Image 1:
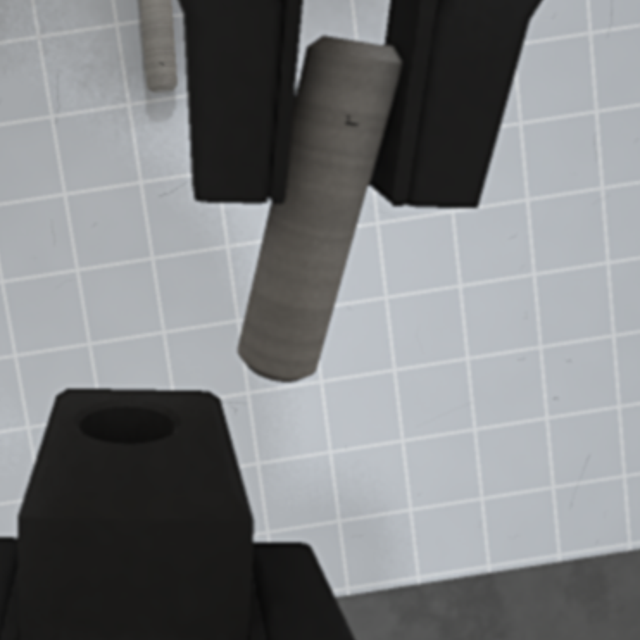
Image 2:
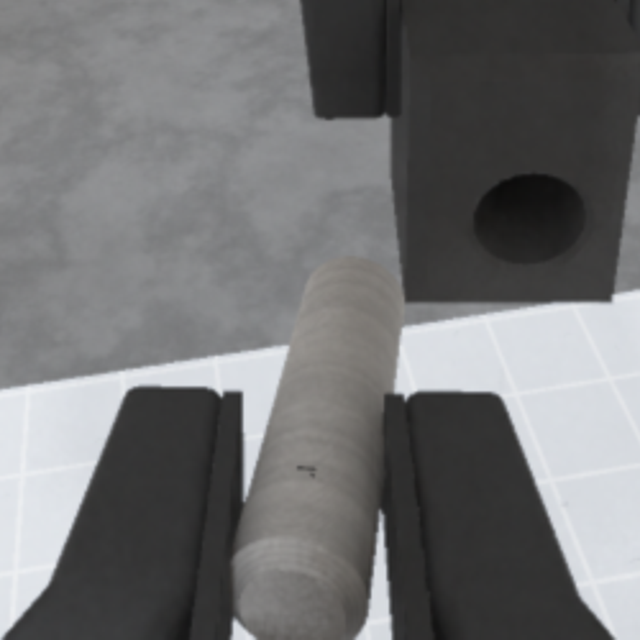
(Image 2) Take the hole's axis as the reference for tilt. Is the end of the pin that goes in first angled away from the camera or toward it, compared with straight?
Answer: away

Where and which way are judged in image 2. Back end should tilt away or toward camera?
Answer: away

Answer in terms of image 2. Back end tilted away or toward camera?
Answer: toward

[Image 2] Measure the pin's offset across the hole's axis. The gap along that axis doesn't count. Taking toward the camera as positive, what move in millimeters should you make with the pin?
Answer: 1.6 mm

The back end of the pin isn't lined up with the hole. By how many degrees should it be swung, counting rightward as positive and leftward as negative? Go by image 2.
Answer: +6°

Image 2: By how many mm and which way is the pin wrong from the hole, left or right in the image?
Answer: 21.6 mm left
